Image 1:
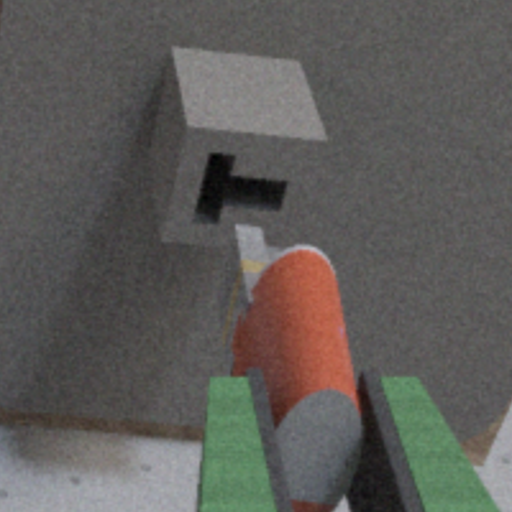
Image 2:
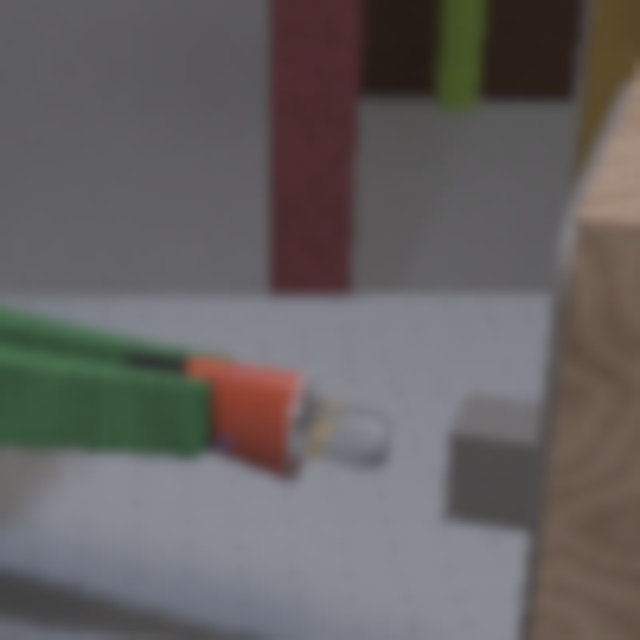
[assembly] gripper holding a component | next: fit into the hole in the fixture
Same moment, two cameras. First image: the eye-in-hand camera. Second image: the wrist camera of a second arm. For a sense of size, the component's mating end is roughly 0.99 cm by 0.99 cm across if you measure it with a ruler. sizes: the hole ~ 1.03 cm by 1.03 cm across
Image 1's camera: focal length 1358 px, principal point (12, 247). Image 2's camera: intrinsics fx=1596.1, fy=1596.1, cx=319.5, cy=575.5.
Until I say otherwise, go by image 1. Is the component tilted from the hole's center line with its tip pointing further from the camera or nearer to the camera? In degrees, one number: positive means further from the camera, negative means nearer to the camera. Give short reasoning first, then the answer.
If it were straight, the component would be seen about 38° from end-on
It's seen about 31° from end-on
Its rear end leans 38 - 31 = 7° nearer to the camera, so its tip points further from the camera
So: 7
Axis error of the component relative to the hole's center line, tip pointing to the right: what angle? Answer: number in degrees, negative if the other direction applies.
1
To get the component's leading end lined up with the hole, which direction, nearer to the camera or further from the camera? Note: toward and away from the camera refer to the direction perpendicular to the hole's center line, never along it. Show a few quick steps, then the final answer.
Image 1: tip at (267, 258), hole at (242, 192)
Image 2: tip at (382, 452), hole at (455, 456)
Let g be the gap along the axis, d the offset away from image 1's camera, and s the offset to the right in image 1
s ≈ 1.0 mm
In image 1 it looks 8.0 mm out along the axis: 0.57 g + 0.82 d = 8.0
In image 2 it looks 12.5 mm out along the axis: 0.99 g - 0.01 d + 0.14 s = 12.5
Solving: g = 12.5 mm, d = 1.1 mm
So: Nearer
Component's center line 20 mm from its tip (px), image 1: (288, 359)
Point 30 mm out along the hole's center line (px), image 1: (282, 354)
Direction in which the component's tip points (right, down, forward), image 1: [0.06, -0.50, 0.86]
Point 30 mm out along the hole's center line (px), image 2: (288, 432)
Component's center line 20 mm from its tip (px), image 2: (275, 423)
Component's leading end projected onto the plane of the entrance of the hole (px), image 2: (453, 462)
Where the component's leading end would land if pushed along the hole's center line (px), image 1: (252, 197)
